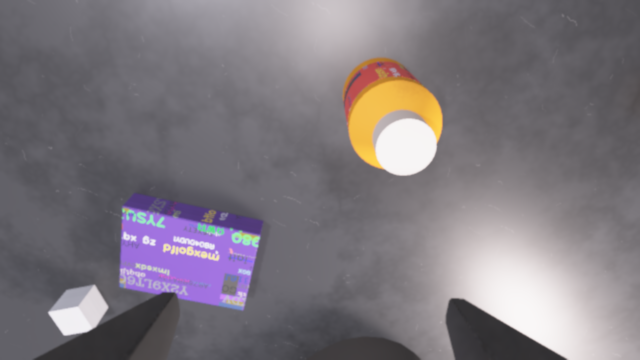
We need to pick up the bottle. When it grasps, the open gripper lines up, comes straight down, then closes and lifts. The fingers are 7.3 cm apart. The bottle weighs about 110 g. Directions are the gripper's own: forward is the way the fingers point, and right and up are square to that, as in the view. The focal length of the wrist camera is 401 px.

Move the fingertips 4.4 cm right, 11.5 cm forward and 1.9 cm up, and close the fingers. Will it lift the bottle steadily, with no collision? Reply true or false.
true

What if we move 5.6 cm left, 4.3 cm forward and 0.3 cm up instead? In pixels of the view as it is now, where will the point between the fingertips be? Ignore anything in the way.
(160, 211)

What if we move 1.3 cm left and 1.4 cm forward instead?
(272, 272)
